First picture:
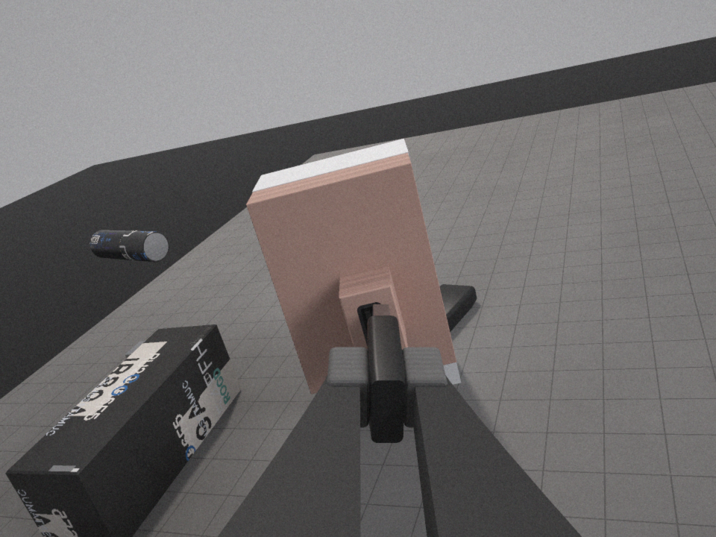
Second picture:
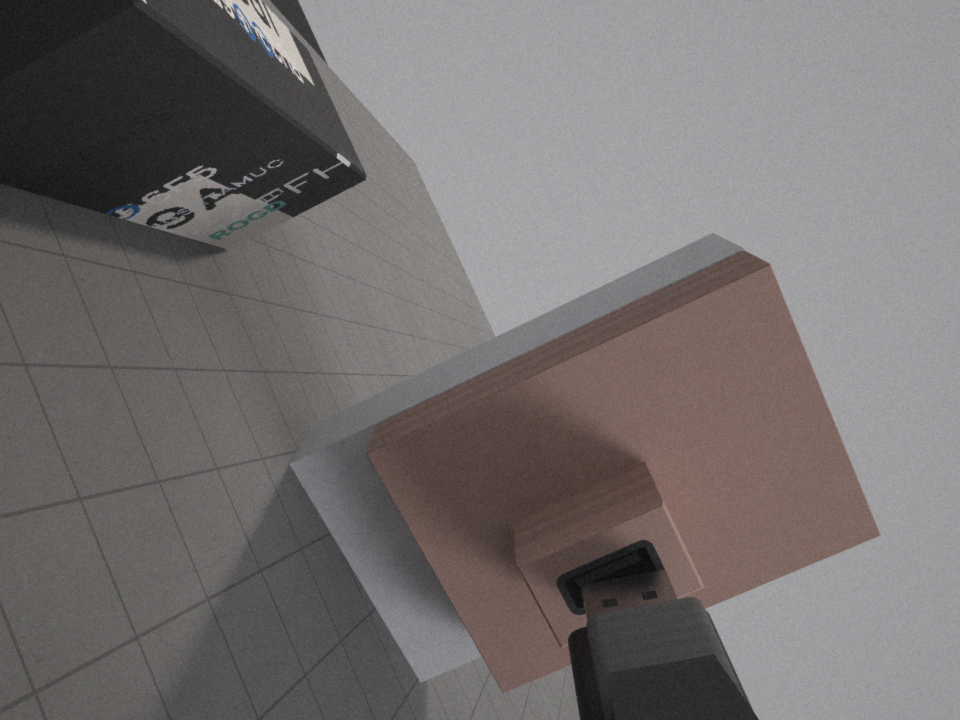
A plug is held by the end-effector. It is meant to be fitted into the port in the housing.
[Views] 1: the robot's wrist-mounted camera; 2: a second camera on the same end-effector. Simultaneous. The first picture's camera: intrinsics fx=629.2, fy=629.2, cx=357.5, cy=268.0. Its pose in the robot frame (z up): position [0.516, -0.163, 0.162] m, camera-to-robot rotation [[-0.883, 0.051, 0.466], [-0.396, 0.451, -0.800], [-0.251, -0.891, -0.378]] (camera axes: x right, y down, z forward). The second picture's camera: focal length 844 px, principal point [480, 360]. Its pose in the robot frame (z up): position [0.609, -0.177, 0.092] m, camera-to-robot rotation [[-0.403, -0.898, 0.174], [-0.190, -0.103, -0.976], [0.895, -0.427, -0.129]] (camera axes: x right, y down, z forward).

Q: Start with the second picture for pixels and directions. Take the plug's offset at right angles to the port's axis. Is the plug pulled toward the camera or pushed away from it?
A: pushed
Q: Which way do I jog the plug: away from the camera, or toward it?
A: toward
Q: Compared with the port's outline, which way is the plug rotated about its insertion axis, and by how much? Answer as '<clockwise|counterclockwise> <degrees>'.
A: clockwise 15
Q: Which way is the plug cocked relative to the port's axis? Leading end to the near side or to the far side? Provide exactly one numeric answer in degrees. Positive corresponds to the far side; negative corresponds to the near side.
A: 0
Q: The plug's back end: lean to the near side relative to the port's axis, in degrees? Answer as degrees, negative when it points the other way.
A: 0
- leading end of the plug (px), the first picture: [380, 323]
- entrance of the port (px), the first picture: [374, 326]
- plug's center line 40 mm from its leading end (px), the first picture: [387, 409]
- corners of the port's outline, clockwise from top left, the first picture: [360, 309], [377, 305], [388, 343], [371, 347]
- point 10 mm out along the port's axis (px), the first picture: [375, 344]
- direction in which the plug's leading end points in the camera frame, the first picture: [0.00, -0.39, 0.92]
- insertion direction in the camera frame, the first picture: [0.00, -0.39, 0.92]
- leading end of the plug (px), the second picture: [625, 590]
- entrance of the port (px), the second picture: [610, 578]
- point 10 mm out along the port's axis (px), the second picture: [622, 618]
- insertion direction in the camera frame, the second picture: [0.01, -0.27, 0.96]
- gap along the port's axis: 1.2 mm
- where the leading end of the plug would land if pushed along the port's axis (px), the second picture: [624, 586]
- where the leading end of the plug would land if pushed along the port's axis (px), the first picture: [380, 321]
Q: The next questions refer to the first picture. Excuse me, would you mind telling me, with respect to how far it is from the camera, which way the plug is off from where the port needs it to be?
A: Too near the camera
